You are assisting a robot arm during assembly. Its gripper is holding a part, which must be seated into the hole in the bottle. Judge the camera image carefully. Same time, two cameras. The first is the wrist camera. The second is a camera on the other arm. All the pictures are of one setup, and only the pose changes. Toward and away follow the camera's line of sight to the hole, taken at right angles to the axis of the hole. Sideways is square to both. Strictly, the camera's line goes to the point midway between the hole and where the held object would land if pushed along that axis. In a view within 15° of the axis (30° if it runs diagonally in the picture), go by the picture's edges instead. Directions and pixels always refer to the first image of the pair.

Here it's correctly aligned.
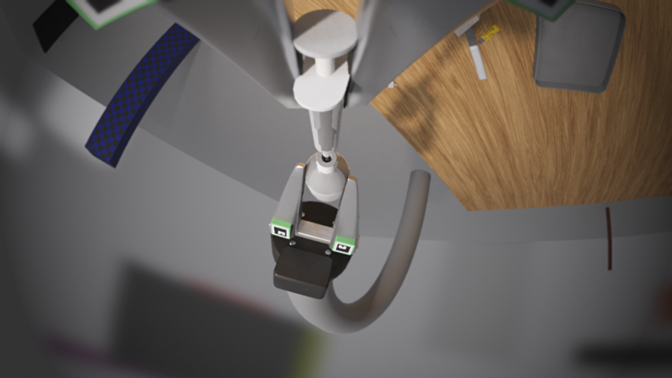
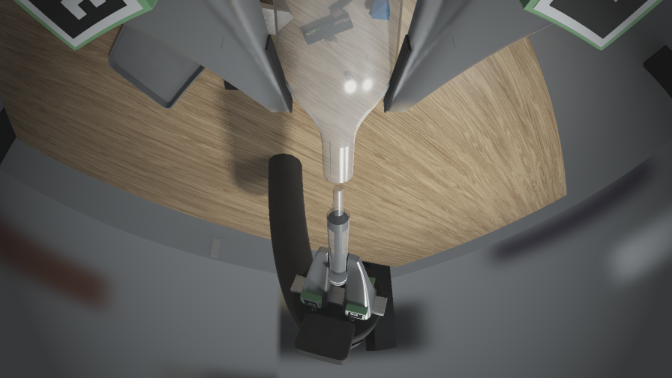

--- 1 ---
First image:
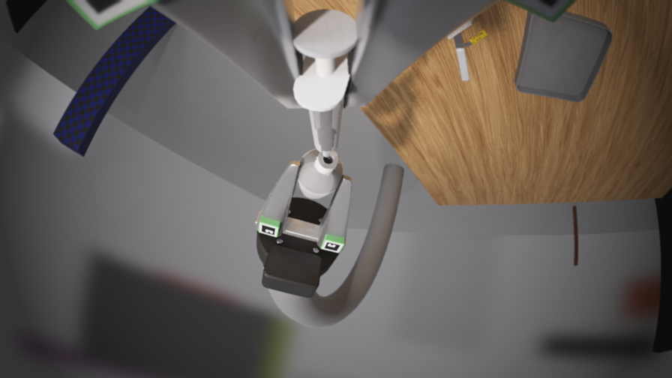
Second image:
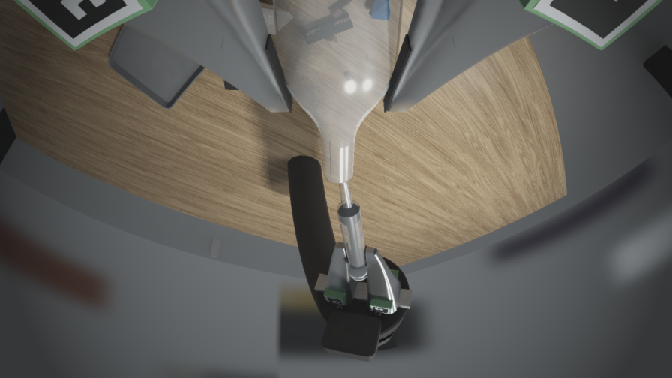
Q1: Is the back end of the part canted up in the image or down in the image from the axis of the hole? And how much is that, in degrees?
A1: 2 degrees up

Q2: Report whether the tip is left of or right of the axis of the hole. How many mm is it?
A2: 1.7 mm left

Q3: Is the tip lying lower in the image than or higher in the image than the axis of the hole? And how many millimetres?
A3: 1.9 mm higher

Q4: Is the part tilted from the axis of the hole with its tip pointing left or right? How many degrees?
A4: 8 degrees right

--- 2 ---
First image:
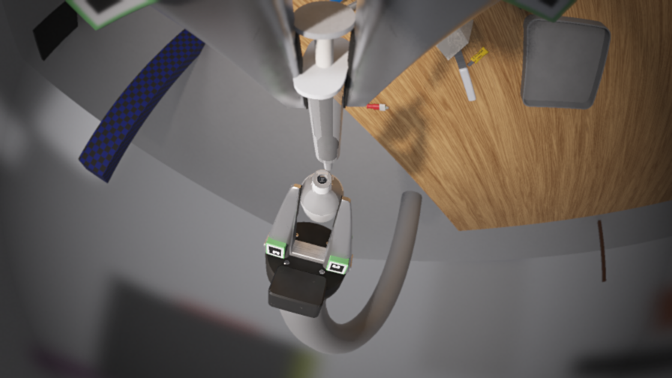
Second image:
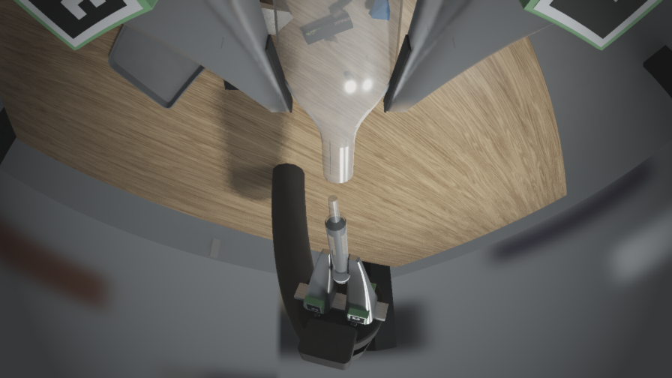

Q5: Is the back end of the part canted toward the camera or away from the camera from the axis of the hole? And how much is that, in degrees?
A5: 2 degrees away

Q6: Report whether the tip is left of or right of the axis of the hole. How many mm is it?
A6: 3.0 mm right

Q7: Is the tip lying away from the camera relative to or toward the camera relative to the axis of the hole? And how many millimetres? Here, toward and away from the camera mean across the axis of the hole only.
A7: 2.0 mm away

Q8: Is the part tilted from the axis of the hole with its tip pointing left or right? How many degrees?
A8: 3 degrees right

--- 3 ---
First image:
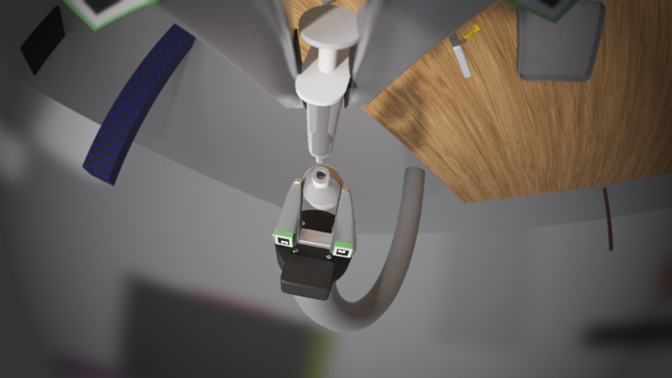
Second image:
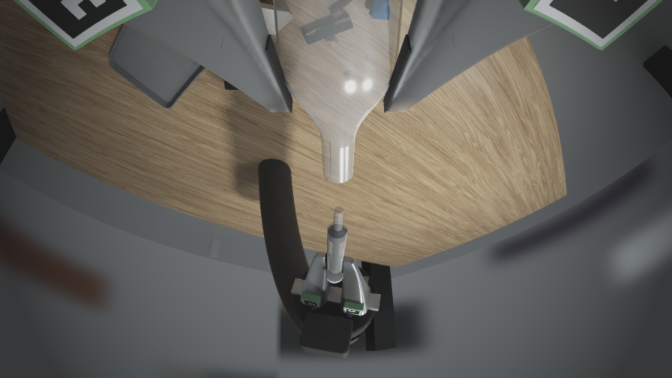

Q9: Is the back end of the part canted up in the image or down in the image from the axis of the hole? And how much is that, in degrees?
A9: 4 degrees up

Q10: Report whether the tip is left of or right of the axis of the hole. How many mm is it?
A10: 0.2 mm right

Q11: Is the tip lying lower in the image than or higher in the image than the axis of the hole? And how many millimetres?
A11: 3.1 mm higher

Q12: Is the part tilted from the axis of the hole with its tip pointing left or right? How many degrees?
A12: 3 degrees left

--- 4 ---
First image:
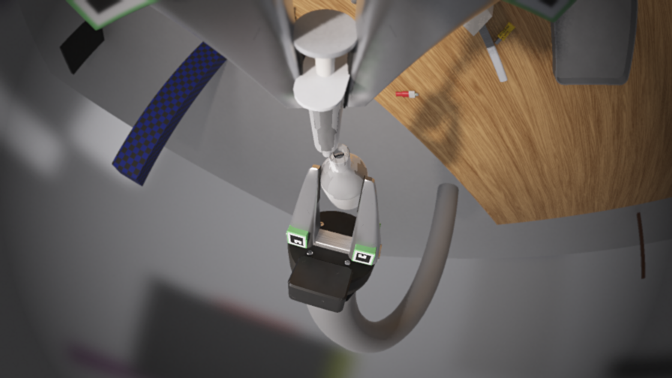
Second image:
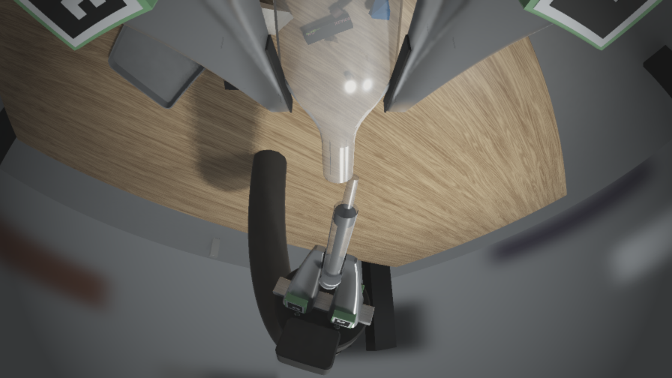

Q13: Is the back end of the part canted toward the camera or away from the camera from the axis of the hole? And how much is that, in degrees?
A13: 7 degrees toward

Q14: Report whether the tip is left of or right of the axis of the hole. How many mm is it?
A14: 6.3 mm left

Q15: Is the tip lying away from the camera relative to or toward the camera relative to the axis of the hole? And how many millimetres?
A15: 1.8 mm away

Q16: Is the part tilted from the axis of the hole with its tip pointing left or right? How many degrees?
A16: 5 degrees left

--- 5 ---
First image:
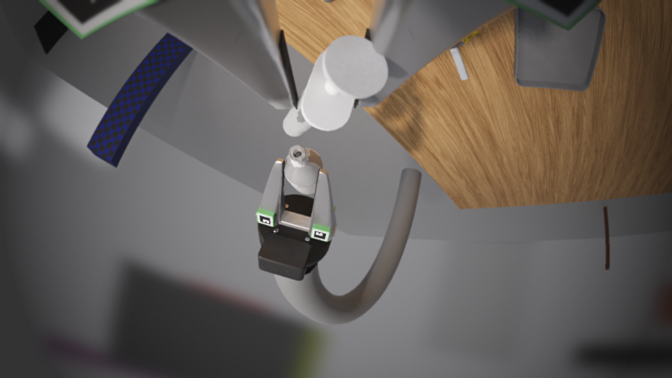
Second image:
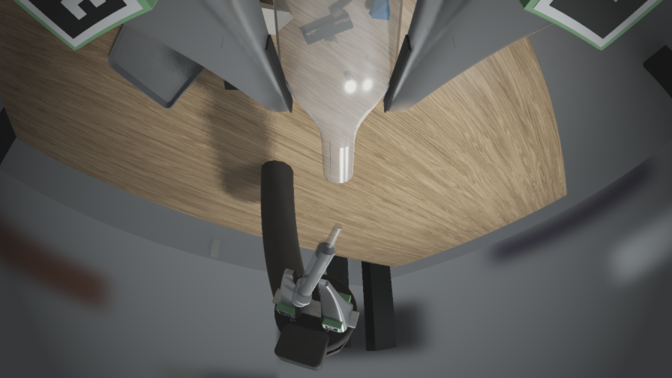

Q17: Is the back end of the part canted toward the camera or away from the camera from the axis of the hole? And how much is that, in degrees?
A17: 19 degrees toward

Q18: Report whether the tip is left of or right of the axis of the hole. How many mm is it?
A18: 0.9 mm right

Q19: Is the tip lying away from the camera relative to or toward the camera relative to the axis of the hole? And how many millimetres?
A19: 1.6 mm away

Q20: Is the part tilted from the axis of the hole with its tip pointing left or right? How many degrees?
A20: 11 degrees left
